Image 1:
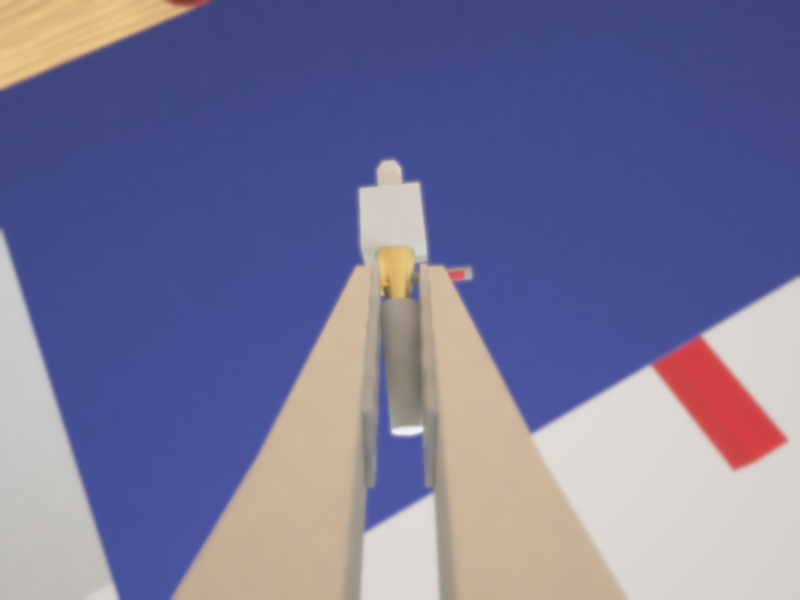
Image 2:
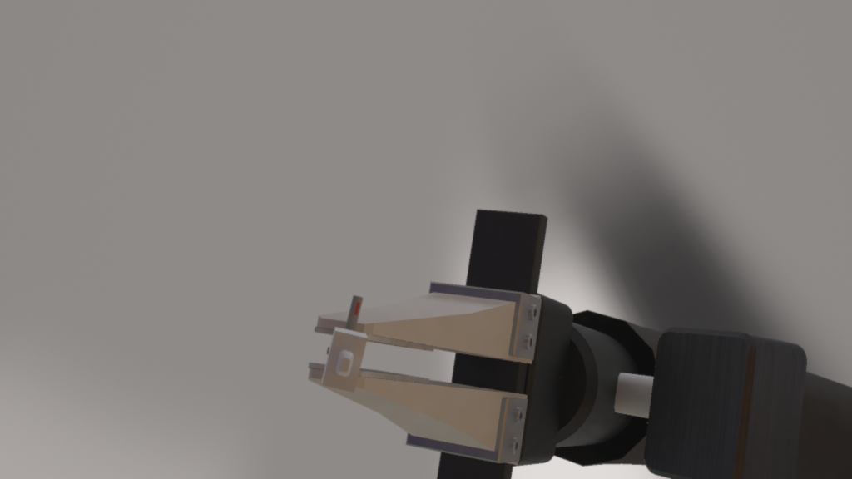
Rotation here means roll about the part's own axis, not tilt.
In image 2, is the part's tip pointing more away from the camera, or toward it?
Toward
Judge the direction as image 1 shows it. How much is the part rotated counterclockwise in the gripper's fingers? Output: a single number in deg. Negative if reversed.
5
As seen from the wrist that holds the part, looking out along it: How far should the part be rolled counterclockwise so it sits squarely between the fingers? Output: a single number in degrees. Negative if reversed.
-5
